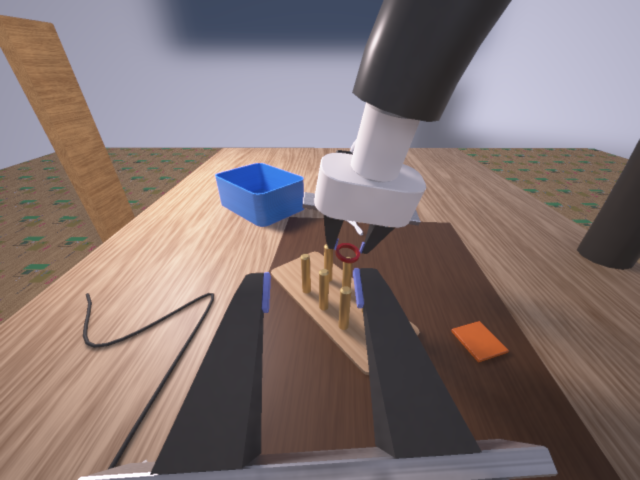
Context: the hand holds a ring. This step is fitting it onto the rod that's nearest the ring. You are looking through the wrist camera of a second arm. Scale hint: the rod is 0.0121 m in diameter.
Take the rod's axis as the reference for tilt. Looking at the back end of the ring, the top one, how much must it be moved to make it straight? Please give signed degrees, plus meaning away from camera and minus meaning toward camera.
+8.8°
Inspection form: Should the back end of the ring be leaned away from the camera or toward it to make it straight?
The back end should be leaned 8.8° away from the camera.
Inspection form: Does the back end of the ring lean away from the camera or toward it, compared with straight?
The back end leans 8.8° toward the camera.
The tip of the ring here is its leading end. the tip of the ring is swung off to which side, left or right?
left
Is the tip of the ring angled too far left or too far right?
Too far left
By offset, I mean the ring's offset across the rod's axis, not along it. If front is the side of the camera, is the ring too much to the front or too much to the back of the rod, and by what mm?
Too much to the front, 9.1 mm.
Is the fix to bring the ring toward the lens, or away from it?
Away from the lens, 9.1 mm.
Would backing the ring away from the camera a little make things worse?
No
